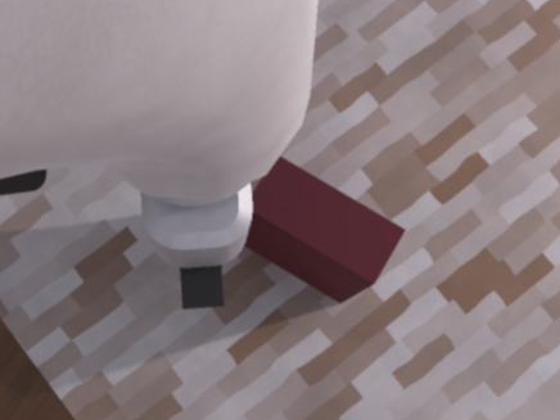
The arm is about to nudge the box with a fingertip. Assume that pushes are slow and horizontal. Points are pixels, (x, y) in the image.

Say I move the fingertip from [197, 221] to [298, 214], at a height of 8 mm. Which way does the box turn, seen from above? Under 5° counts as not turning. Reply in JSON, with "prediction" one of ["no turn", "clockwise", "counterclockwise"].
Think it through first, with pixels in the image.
In the image, it goes mostly right.
The center of mass is at [311, 236]. Projected to the push's height, it's at [302, 248].
The push's line passes above the center of mass.
Pushing right, above the center of mass, turns it clockwise.
Answer: {"prediction": "clockwise"}
